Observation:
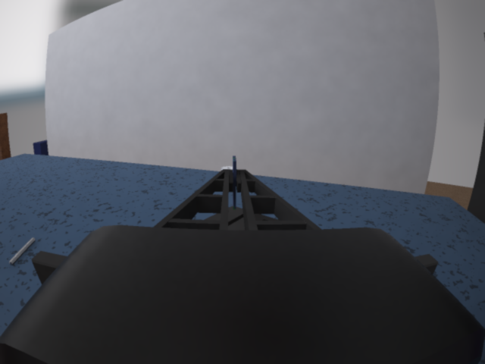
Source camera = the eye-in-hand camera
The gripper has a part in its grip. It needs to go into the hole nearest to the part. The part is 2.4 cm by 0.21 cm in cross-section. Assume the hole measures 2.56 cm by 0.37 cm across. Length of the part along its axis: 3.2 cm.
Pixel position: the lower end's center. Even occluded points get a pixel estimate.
(234, 203)
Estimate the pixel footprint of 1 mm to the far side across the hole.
0.6
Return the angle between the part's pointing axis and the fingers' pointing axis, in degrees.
93.1 deg
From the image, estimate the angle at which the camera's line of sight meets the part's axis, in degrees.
70.6 deg
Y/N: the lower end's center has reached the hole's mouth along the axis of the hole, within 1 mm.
No
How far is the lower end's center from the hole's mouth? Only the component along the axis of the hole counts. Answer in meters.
0.0099 m
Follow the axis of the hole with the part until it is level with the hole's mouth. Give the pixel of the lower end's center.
(233, 216)
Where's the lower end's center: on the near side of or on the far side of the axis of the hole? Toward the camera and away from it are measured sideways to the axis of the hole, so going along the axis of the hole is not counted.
Far side
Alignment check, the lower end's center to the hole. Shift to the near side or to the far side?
Near side
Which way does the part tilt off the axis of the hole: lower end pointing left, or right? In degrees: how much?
Right, 1.4 deg
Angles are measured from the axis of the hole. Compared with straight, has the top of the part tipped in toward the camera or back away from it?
It has tipped 3.0 degrees back away from the camera.
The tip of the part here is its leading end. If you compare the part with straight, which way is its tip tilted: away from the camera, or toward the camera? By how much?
Toward the camera, 3.0 degrees
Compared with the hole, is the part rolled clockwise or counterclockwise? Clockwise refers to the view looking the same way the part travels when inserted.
Counterclockwise
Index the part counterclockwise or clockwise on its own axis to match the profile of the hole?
Clockwise
